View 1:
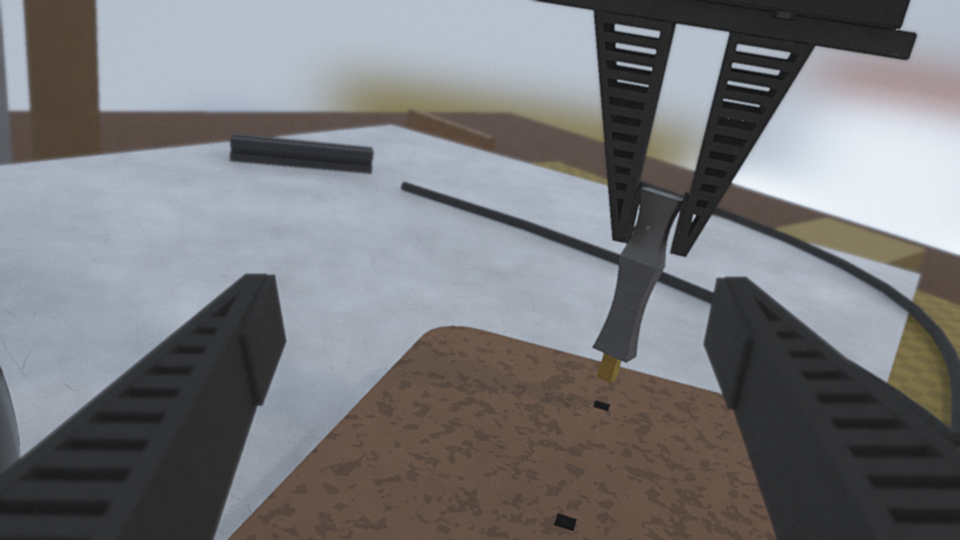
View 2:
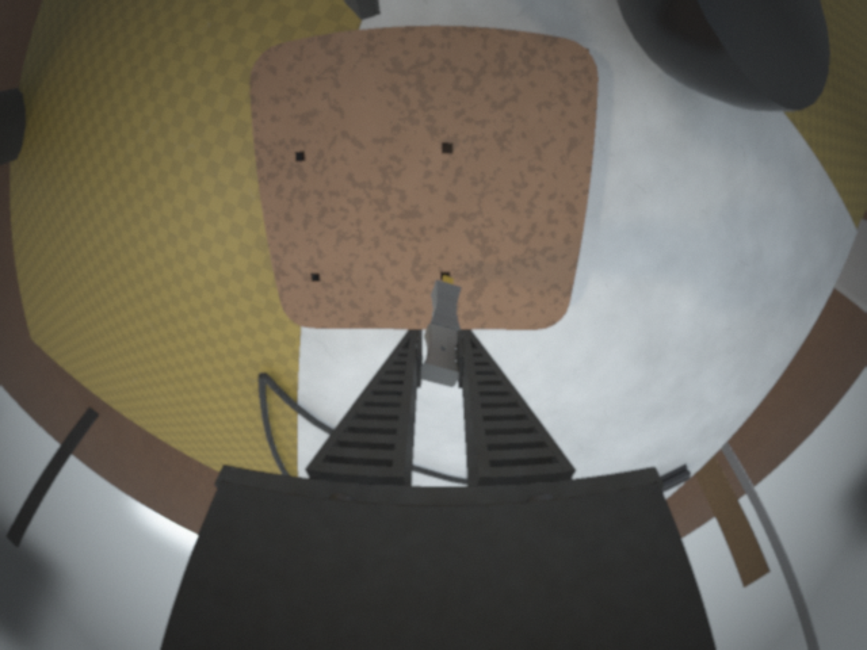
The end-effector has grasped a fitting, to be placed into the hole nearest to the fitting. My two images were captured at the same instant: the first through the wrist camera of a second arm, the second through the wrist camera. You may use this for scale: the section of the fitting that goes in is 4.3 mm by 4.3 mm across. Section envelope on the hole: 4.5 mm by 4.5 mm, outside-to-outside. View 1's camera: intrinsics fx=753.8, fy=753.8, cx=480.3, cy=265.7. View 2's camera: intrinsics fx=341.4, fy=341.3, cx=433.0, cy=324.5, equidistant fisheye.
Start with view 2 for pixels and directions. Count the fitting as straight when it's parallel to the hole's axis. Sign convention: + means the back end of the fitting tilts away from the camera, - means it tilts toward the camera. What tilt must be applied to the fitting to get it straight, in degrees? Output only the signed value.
-5

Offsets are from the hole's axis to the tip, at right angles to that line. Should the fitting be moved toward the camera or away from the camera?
away from the camera

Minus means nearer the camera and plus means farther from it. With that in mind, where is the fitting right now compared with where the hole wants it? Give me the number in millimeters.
-2.2 mm

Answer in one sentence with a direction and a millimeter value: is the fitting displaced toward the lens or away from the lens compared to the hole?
It is displaced 2.2 mm toward the lens.

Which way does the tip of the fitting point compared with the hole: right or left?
Right

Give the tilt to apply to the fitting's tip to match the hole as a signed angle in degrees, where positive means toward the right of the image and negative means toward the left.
-4°

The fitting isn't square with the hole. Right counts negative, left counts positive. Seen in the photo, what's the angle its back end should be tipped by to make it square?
-4°
